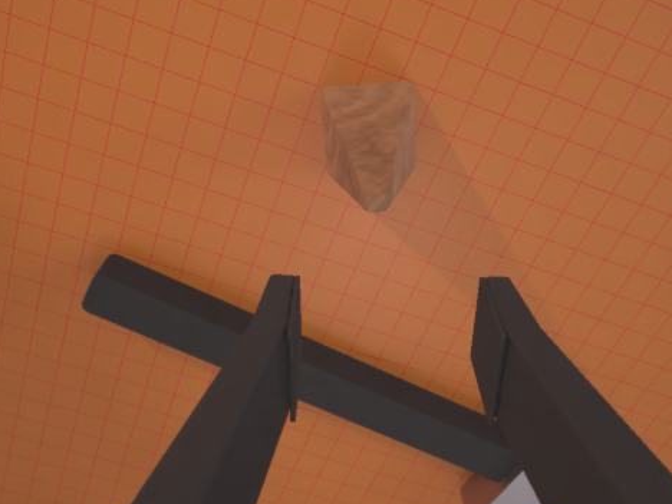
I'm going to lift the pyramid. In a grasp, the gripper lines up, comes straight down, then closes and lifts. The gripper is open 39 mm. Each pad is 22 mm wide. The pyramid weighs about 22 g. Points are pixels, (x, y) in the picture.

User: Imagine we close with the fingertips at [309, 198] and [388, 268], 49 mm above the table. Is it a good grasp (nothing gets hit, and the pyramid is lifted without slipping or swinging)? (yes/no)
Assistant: no
